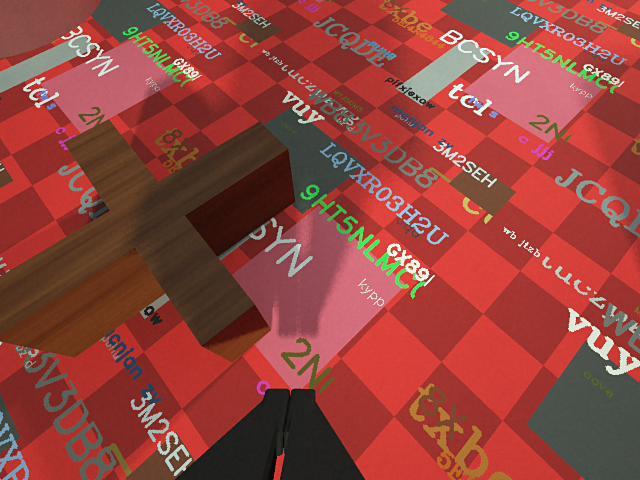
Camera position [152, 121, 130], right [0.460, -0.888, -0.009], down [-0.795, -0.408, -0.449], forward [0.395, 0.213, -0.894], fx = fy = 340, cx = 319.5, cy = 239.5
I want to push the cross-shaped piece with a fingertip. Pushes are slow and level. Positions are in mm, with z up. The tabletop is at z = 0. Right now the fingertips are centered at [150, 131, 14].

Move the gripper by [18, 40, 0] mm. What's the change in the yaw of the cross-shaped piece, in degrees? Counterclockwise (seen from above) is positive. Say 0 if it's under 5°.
0

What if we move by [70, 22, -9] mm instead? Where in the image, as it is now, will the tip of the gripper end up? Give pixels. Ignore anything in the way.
[330, 211]

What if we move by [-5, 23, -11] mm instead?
[228, 379]

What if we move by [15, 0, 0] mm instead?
[313, 353]
